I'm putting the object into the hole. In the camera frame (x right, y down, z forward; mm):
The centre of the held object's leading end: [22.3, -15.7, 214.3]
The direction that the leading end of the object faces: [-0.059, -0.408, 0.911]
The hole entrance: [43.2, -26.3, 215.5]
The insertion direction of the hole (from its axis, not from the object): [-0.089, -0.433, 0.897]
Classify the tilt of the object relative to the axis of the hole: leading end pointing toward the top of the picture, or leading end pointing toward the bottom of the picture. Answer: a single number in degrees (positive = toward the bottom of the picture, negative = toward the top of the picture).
+2

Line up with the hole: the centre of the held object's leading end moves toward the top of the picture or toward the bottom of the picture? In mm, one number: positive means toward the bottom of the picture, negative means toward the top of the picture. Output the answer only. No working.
-9.1

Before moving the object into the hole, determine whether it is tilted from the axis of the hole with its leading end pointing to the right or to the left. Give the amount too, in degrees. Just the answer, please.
right, 2°

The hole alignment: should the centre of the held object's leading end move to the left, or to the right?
right
